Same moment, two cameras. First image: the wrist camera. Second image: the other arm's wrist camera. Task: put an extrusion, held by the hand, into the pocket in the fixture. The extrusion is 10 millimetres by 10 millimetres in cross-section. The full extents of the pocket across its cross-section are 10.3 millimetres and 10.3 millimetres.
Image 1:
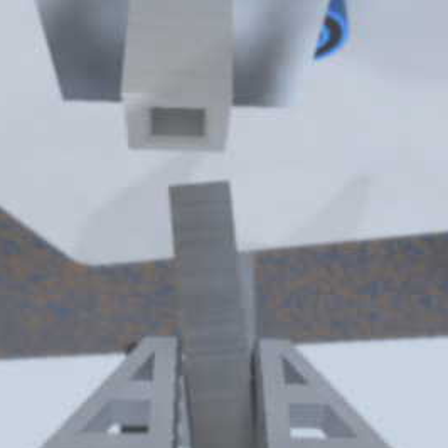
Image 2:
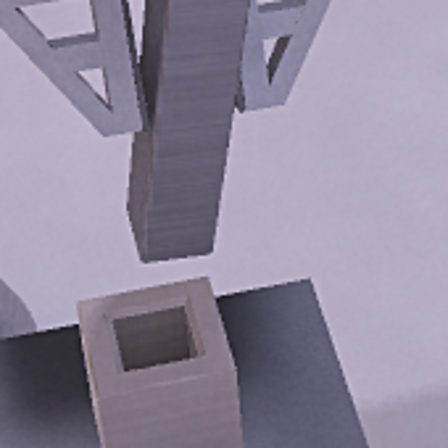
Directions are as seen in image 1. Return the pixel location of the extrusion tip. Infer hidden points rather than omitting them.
(198, 190)
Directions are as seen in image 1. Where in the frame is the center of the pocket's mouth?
(176, 126)
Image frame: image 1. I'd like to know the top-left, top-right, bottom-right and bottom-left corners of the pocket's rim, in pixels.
(147, 109), (205, 111), (204, 141), (150, 139)
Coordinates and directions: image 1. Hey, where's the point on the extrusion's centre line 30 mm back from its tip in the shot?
(216, 376)
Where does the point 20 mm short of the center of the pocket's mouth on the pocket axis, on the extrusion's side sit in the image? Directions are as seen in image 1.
(172, 226)
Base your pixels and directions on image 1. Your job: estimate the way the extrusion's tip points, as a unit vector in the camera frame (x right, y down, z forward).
[-0.10, -0.96, 0.26]
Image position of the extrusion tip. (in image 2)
(169, 229)
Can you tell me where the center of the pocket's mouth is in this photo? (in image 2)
(154, 333)
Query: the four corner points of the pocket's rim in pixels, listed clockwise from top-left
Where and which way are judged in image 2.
(111, 315), (183, 300), (198, 352), (123, 367)
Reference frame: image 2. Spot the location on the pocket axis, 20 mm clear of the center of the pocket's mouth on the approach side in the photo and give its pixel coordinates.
(140, 228)
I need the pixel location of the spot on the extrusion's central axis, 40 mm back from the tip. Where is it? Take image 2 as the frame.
(193, 29)
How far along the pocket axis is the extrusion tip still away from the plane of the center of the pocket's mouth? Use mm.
15.1 mm
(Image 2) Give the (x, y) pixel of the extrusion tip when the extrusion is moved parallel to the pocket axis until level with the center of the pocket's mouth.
(179, 307)
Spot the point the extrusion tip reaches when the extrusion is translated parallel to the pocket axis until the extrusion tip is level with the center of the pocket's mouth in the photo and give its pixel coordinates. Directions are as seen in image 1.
(200, 114)
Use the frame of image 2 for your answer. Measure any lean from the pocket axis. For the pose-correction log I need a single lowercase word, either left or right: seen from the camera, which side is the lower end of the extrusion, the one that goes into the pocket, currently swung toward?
left
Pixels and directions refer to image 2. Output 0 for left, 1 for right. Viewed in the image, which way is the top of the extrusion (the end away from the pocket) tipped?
1
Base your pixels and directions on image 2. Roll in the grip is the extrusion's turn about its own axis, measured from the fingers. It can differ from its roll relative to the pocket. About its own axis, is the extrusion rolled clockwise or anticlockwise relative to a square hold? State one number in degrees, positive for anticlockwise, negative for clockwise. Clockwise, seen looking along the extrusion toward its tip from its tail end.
1
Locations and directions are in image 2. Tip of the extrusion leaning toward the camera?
No
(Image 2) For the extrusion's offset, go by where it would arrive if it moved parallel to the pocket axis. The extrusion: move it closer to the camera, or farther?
Closer
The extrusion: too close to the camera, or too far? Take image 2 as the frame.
Too far
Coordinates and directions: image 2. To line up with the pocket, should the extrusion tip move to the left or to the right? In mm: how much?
left, 3.9 mm
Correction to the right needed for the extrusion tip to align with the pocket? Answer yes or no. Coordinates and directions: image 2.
no
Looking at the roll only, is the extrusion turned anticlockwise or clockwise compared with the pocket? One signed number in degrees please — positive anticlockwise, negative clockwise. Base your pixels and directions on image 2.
2
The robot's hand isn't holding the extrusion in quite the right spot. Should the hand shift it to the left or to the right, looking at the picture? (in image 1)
It should shift it to the left.
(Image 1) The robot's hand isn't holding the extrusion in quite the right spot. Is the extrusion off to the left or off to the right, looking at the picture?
It's off to the right.
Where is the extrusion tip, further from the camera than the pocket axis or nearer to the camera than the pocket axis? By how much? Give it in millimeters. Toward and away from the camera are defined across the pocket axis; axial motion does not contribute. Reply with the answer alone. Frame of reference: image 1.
nearer, 4.1 mm
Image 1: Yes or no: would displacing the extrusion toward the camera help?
No
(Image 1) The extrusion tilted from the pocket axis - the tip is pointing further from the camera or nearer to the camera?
nearer
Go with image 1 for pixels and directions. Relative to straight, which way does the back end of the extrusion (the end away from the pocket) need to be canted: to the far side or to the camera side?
Camera side
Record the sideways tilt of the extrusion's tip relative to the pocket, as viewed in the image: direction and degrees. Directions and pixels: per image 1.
Left, 7°
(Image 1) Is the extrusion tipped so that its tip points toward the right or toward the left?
Its tip points toward the left.
